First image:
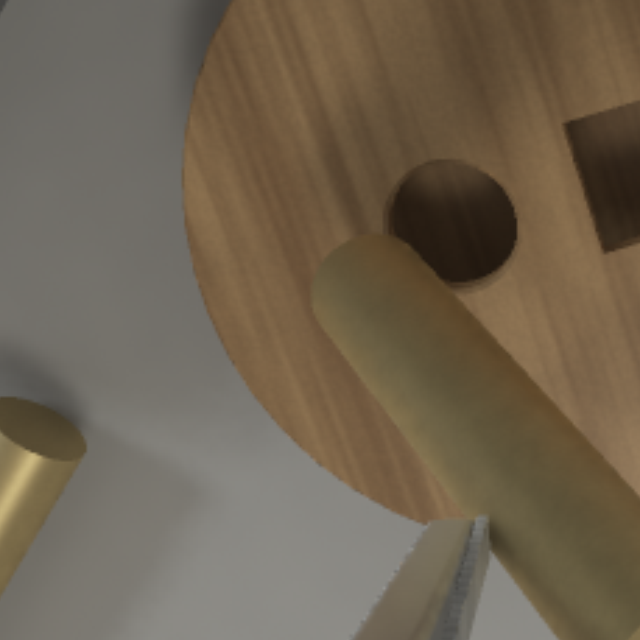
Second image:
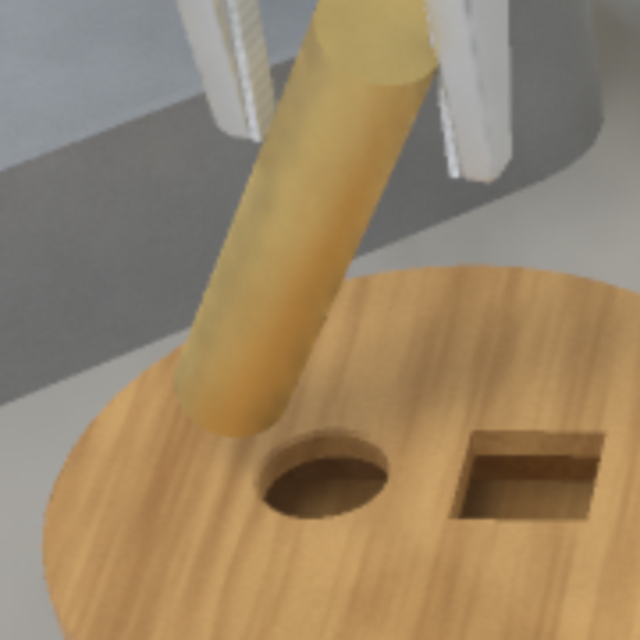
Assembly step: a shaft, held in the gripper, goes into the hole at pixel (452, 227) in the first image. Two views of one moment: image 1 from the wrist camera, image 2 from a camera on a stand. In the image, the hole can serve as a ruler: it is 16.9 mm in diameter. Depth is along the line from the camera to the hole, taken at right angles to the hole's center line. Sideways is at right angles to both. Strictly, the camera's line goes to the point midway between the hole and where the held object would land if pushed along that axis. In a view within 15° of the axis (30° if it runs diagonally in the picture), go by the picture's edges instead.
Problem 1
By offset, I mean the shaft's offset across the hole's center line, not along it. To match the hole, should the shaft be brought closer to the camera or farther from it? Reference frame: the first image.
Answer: Closer
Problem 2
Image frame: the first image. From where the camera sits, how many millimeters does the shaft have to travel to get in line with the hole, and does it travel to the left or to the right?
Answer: 4.9 mm, to the right
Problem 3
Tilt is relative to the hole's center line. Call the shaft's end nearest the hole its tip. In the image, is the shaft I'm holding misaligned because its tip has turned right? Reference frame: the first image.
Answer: No
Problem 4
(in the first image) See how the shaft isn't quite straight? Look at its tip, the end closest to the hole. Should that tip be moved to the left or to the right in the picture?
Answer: Right
